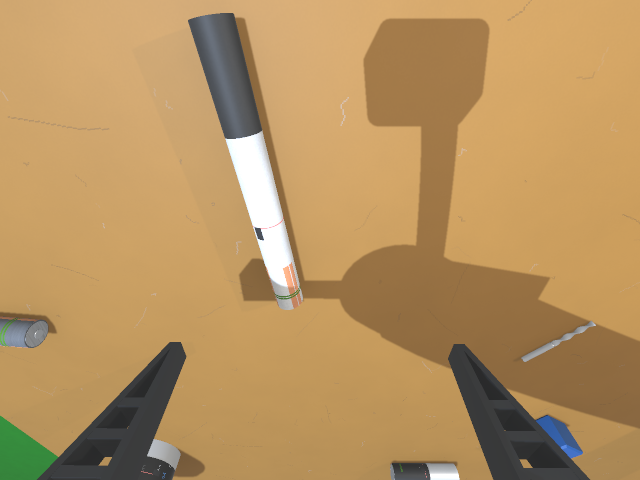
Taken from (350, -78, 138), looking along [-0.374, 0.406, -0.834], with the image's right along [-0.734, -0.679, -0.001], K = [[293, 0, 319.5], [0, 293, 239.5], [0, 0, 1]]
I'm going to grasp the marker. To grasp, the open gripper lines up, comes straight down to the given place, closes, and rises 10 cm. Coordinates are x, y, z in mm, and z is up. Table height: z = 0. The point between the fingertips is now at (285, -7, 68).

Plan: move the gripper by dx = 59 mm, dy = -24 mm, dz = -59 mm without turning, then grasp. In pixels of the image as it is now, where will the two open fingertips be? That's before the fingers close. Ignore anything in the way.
(140, 151) and (371, 153)

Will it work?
Yes.
